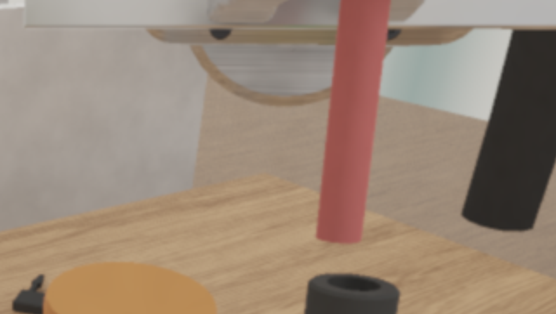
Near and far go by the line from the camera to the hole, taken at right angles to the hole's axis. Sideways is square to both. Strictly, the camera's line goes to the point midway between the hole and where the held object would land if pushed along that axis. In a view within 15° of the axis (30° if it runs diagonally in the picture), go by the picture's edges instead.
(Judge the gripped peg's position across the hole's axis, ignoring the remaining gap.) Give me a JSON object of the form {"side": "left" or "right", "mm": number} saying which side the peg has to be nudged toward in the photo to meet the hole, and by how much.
{"side": "right", "mm": 2.2}

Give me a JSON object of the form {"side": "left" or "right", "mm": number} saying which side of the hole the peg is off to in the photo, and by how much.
{"side": "left", "mm": 2.2}

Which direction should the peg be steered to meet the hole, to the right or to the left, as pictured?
It should be steered to the right.

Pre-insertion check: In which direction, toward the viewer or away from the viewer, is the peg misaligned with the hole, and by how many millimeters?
Away from the viewer, 7.4 mm
